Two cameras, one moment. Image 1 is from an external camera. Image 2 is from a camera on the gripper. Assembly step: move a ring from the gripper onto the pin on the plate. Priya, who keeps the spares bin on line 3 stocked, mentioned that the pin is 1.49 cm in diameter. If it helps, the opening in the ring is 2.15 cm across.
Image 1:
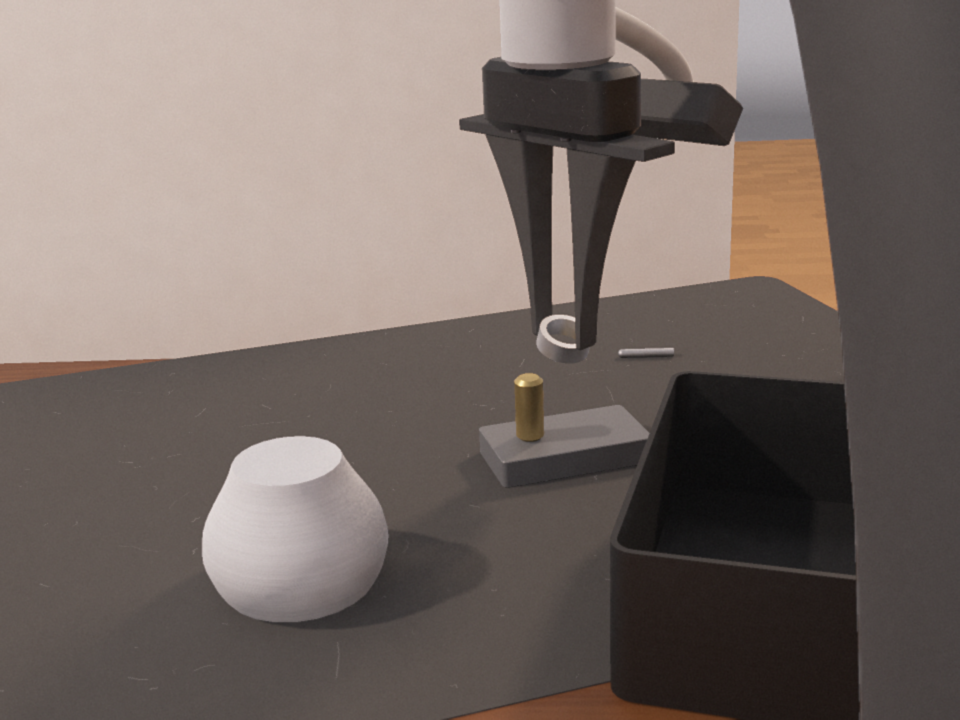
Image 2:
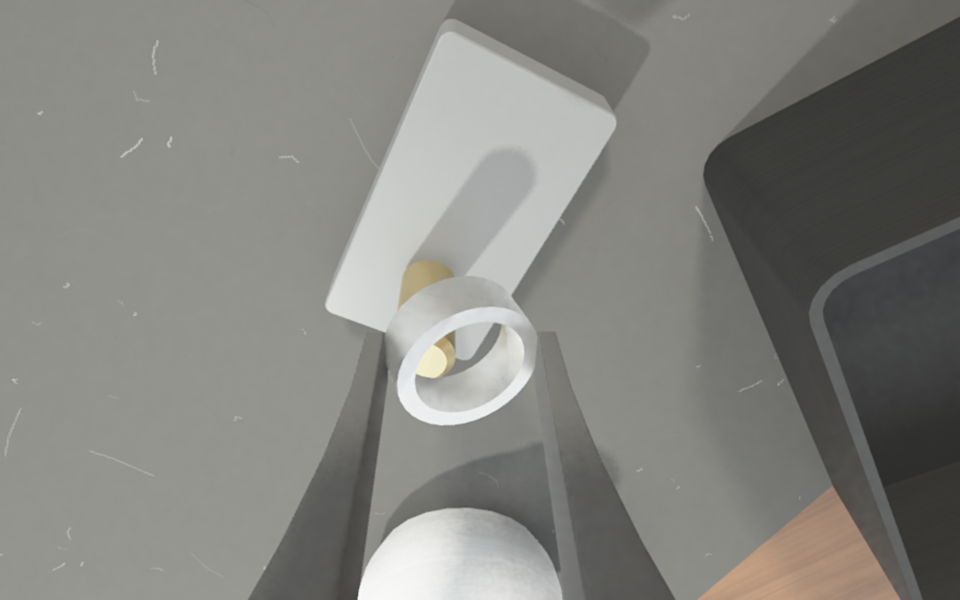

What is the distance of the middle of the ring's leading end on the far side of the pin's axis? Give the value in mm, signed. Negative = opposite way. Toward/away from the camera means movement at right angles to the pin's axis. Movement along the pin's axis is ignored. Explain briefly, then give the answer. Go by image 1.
Image 1: leading end at (562, 347), pin at (528, 377)
Image 2: leading end at (451, 335), pin at (422, 361)
Let g be the gap along the axis, d the offset away from image 1's camera, and s the offset to the right in image 1
s ≈ 17.9 mm
In image 1 it looks 15.3 mm out along the axis: 0.92 g + 0.39 d - 0.01 s = 15.3
In image 2 it looks 5.2 mm across the axis (right is positive): -0.78 d + 0.62 s = 5.2
Solving: g = 13.6 mm, d = 7.6 mm
So: 7.6

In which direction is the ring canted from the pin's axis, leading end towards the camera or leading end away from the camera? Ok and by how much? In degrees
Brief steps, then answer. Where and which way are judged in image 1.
Leading end at (562, 347)
10 mm back along its center line: (566, 331)
If it were straight, that would be at (562, 328)
The difference has a component of 1.9 px towards the camera
At about 0.68 px/mm, that's 1.9 / 0.68 = 2.8 mm
Its rear end leans asin(2.8 / 10) = 16° that way, so its leading end points away from the camera
So: 16° away

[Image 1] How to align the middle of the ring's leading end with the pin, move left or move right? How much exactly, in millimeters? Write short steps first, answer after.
Leading end at (562, 347), pin at (528, 377)
Gap along the axis ≈ 13.5 mm
Pushed straight on, it lands at (562, 371)
Its miss has a component of 34.4 px right
Scale that way ≈ 1.92 px/mm
Offset = 34.4 / 1.92 = 17.9 mm
So: 17.9 mm left

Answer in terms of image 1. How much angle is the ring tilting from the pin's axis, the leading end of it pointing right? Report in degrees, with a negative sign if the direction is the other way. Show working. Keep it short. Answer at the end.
Leading end at (562, 347)
10 mm back along its center line: (566, 331)
If it were straight, that would be at (562, 328)
The difference has a component of 4.3 px right
At about 1.95 px/mm, that's 4.3 / 1.95 = 2.2 mm
Its rear end leans asin(2.2 / 10) = 13° that way, so its leading end points left
So: -13
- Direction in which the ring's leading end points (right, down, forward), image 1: [-0.16, 0.78, 0.61]
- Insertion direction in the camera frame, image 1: [0.04, 0.93, 0.36]
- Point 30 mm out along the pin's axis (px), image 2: (415, 464)
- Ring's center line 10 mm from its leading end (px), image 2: (470, 367)
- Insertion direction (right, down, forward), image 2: [-0.03, -0.57, 0.82]
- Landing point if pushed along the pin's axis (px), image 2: (452, 296)

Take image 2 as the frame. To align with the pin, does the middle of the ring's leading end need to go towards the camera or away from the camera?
Away

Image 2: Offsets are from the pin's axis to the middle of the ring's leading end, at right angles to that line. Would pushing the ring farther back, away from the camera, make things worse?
No
